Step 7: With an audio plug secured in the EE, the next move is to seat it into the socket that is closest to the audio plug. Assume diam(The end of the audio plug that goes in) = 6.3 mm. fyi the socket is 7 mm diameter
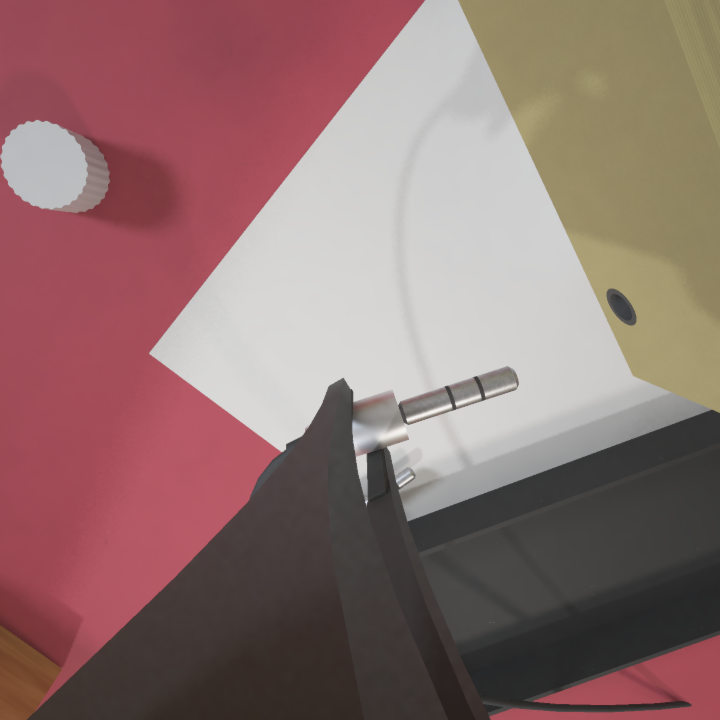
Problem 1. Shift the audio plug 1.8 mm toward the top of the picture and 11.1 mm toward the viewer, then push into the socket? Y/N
No. Swing the audio plug's rear end 12 deg toward the bottom of the picture and 4 deg away from the viewer, pivoting on its tip. Then make that move, and push it straight in.

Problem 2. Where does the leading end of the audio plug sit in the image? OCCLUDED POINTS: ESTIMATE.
[515, 376]

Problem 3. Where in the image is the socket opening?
[621, 307]

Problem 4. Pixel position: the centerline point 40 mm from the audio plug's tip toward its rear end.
[363, 426]

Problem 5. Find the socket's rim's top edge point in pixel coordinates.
[612, 294]

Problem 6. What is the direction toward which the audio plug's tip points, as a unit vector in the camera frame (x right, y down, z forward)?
[0.95, -0.32, -0.04]

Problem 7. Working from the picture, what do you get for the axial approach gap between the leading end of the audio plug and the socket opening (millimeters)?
26.0 mm

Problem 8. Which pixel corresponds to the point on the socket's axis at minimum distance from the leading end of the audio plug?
[518, 365]

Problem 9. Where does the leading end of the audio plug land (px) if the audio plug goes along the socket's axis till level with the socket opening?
[608, 323]
